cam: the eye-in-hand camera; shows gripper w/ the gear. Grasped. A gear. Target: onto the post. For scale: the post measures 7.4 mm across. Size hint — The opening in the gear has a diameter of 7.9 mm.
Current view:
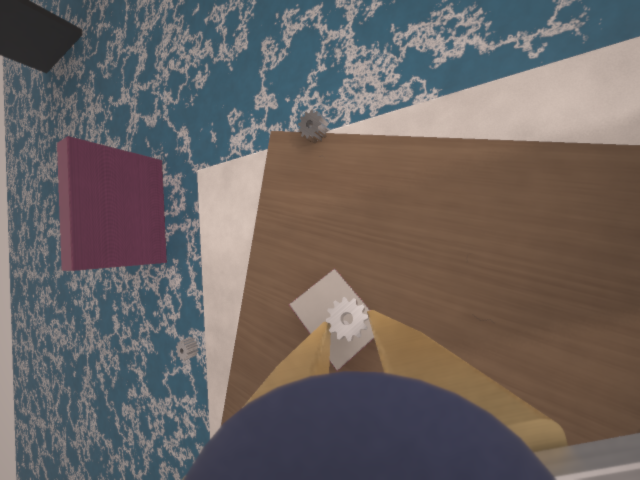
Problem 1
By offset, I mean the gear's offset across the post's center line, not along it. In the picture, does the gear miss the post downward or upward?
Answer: It misses upward in the picture.
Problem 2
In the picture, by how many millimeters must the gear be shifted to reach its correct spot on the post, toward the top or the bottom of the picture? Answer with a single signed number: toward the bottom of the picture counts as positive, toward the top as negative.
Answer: +2 mm
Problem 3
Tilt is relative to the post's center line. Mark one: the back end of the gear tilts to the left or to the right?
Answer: left
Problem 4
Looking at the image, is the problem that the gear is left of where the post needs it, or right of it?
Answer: It's right of it.
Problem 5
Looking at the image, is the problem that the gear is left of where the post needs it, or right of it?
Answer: It's right of it.
